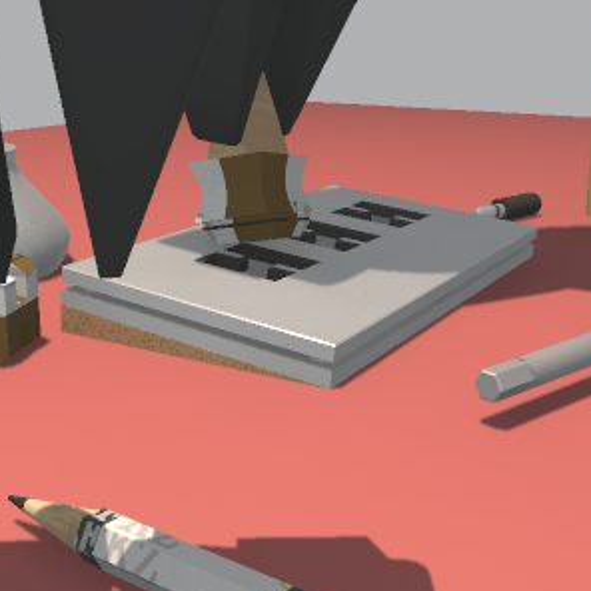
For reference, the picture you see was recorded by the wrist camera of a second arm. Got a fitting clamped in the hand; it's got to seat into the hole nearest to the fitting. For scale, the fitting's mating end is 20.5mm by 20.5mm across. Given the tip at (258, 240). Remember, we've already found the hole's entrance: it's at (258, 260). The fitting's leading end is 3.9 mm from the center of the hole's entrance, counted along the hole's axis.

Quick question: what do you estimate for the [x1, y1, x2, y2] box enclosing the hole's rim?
[202, 243, 313, 280]
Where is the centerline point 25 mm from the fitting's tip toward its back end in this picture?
(248, 143)
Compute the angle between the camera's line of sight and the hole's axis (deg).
74 deg
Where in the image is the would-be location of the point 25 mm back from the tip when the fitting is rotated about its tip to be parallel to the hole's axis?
(267, 143)
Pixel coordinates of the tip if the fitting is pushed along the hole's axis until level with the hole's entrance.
(257, 255)
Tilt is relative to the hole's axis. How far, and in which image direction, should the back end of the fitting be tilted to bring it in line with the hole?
11° to the right
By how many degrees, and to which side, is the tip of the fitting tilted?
11° to the right
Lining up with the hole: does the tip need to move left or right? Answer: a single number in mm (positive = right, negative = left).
0.4
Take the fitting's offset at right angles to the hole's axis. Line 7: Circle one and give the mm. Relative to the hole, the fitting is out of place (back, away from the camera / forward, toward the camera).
Back, away from the camera, 5.3 mm
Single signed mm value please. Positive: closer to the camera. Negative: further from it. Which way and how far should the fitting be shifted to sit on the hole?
5.3
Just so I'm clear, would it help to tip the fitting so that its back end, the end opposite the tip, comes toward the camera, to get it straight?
Yes
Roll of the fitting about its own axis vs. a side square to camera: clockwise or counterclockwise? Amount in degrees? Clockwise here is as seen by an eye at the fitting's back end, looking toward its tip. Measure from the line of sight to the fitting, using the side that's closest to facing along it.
Clockwise, 27 deg
